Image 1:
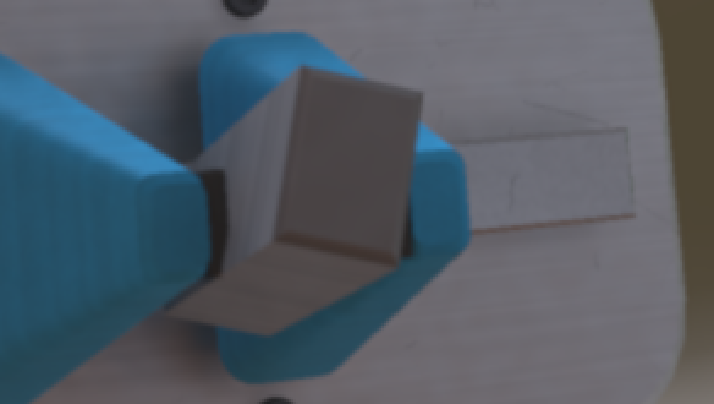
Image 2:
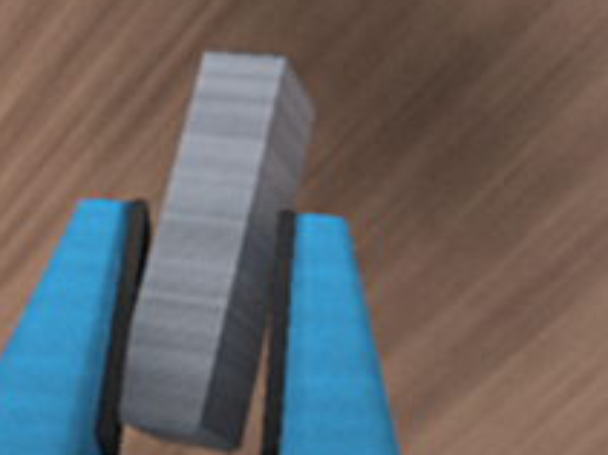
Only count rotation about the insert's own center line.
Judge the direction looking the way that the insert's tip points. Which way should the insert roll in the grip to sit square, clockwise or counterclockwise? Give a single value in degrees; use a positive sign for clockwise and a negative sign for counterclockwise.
18

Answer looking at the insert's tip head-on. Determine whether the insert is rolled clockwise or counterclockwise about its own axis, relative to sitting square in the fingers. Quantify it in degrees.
clockwise, 18°

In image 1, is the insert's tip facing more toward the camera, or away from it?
toward
